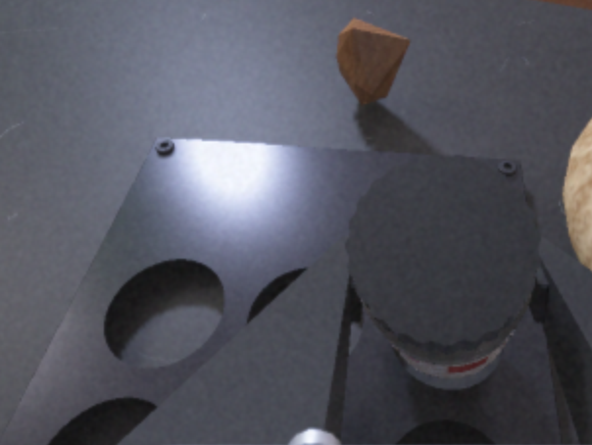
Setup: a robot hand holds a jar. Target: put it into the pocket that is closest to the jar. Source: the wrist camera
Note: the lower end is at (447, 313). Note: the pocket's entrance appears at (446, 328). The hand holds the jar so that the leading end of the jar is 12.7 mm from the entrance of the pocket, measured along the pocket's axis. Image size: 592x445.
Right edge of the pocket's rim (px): (504, 344)
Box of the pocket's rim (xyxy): [389, 276, 505, 389]
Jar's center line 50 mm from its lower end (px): (443, 264)
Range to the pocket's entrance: 15.7 cm
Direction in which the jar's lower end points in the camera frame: [0.10, 0.47, 0.88]
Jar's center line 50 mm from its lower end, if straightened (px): (473, 191)
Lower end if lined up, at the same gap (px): (451, 306)

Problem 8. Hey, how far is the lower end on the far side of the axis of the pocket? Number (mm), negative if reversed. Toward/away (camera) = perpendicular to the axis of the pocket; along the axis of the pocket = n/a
-2.0

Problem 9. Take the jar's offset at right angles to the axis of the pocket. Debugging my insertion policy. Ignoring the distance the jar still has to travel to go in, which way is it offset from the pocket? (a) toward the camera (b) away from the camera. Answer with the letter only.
a

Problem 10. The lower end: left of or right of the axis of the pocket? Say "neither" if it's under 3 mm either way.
neither

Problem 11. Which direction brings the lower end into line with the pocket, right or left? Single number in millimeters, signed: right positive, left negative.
0.7

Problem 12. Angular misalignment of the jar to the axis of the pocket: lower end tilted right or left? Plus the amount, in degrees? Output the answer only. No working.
Right, 3°

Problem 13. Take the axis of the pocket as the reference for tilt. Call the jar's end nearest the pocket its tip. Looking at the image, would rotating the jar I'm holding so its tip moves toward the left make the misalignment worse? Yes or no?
No

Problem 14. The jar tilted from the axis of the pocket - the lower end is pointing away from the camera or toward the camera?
Away

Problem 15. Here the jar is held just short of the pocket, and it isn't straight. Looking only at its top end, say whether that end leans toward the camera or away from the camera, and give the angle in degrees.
Toward the camera, 18°
